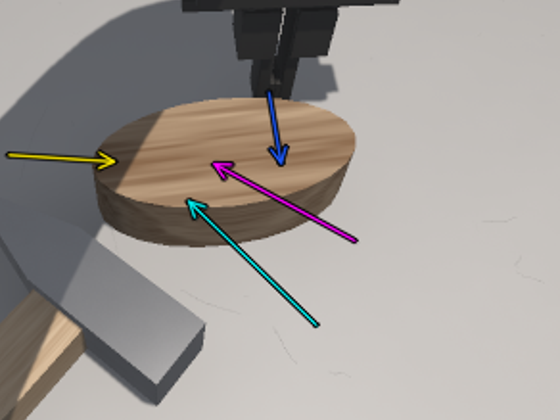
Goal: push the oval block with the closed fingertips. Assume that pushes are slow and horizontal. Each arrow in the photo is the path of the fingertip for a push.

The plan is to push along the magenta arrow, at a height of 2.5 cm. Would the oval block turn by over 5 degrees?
No.
